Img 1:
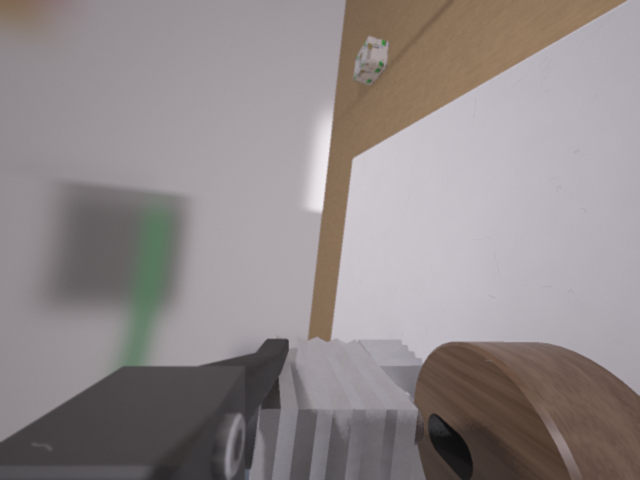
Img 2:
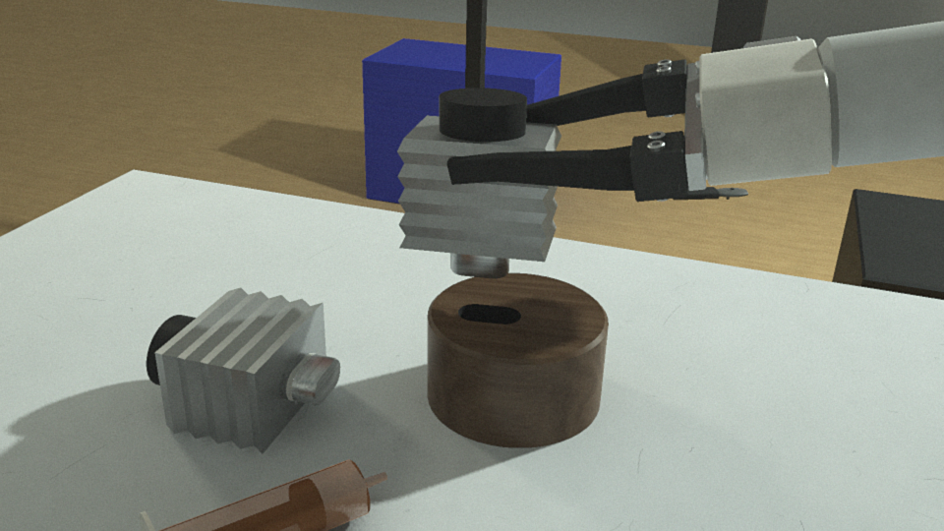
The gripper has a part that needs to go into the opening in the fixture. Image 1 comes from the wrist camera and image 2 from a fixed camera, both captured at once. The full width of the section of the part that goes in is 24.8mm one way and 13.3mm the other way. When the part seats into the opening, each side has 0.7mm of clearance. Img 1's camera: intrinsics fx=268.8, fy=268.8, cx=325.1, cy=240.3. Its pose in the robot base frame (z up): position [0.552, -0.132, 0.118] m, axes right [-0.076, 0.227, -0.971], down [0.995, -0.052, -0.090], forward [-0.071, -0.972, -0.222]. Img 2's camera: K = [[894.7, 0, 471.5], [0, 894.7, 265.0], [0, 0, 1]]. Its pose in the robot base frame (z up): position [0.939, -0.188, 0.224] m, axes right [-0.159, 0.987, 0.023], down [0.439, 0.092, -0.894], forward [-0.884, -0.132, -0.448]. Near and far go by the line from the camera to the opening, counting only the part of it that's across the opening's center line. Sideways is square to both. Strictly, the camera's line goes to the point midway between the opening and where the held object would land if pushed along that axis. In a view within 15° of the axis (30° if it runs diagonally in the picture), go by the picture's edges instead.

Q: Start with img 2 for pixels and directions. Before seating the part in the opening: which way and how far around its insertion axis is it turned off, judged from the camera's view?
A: clockwise 3°

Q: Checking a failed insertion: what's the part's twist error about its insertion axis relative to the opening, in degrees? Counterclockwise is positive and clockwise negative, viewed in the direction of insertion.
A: -3°

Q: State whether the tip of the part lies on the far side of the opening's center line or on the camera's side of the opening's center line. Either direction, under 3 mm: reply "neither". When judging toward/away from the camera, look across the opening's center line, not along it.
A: Far side

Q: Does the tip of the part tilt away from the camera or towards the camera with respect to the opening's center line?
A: Towards

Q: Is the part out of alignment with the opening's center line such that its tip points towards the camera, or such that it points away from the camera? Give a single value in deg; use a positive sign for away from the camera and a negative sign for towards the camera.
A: -2

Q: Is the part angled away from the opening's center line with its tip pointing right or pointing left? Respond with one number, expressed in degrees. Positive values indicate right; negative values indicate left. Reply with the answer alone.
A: +1
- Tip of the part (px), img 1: (407, 412)
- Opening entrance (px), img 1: (447, 443)
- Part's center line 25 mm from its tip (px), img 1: (348, 412)
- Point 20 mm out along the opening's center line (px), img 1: (401, 447)
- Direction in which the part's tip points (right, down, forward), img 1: [0.97, 0.13, 0.20]
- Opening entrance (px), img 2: (489, 313)
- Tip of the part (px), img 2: (479, 271)
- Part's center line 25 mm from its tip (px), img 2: (480, 214)
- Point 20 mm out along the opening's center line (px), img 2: (491, 270)
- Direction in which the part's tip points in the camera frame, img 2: [-0.01, 0.91, 0.41]
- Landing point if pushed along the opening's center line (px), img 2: (478, 301)
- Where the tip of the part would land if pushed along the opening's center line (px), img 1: (439, 410)

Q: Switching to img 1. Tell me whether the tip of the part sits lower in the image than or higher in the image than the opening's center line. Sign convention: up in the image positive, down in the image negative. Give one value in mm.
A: +11
